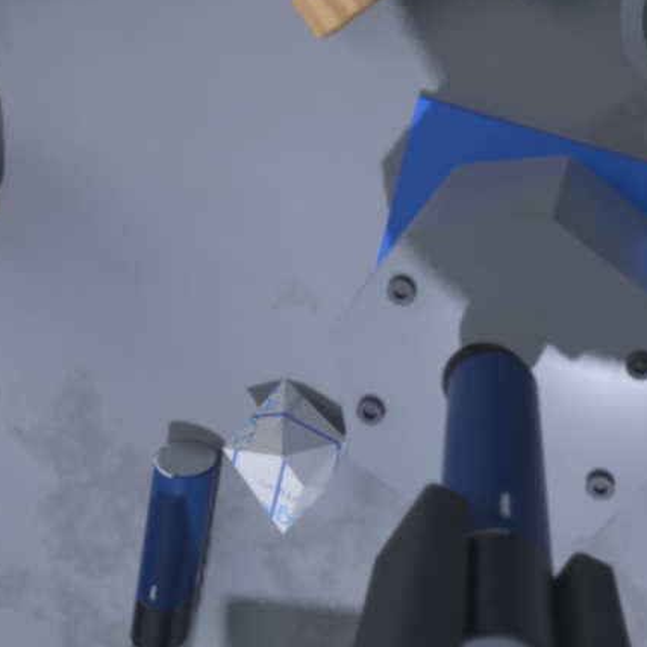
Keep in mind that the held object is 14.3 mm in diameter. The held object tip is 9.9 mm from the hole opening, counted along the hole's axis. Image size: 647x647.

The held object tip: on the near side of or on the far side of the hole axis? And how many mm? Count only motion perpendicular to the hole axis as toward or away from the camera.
near side, 5.2 mm
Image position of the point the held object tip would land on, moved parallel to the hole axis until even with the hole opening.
(502, 360)
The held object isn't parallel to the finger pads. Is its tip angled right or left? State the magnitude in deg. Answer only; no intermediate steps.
0°
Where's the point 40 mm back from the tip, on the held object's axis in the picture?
(493, 604)
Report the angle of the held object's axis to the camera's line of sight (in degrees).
36°
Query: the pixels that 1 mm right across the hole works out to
5.9
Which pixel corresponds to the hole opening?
(486, 384)
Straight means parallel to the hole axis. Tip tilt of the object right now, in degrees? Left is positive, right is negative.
+10°
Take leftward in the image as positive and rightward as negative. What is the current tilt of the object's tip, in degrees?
10°
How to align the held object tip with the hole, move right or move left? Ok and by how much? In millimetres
left, 1.3 mm
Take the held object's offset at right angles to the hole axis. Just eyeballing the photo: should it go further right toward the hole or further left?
It should go further left.
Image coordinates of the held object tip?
(493, 390)
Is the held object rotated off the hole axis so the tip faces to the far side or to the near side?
near side
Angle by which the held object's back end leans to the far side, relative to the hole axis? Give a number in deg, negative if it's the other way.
4
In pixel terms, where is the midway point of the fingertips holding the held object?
(494, 566)
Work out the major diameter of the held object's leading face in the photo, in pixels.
90 px
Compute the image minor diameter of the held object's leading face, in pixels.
77 px
